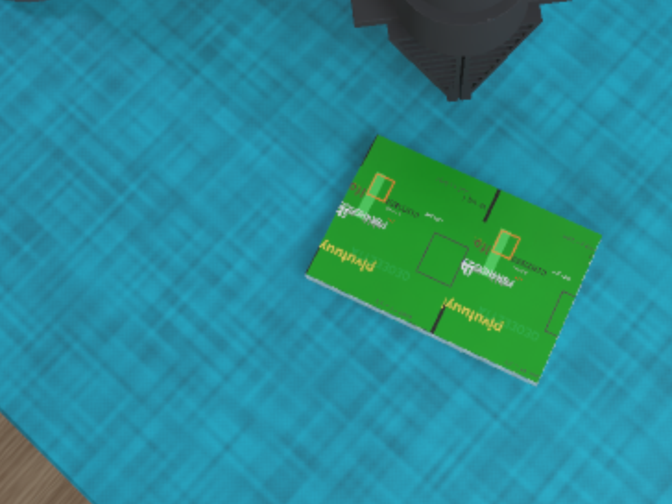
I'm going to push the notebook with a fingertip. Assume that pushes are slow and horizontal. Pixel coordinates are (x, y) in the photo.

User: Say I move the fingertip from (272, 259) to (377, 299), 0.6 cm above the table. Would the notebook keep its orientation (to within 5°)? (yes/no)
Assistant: no

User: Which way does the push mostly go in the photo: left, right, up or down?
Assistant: right
